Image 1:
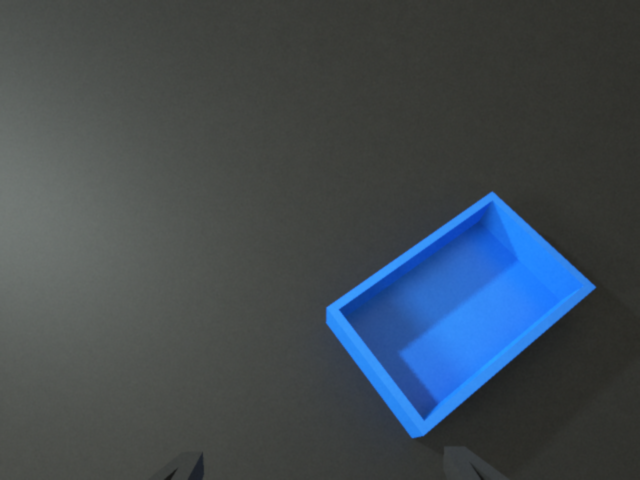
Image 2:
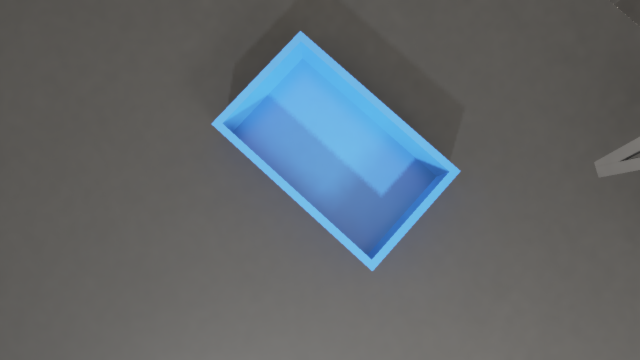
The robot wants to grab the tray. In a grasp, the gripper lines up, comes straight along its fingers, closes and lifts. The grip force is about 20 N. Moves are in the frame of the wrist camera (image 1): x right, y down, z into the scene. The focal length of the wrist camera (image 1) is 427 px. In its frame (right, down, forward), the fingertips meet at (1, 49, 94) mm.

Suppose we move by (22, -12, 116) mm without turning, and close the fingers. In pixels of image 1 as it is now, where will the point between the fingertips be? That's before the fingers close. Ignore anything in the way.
(366, 314)

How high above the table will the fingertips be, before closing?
13 mm

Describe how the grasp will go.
It's held firmly, and lifts cleanly.
